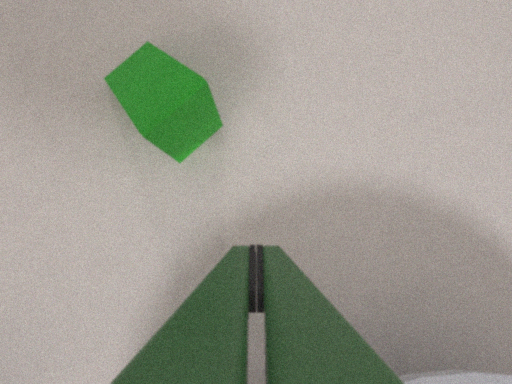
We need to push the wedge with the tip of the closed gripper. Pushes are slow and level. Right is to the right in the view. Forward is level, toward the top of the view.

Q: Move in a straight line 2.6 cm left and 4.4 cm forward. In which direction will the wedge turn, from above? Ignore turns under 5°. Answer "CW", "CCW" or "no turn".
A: no turn
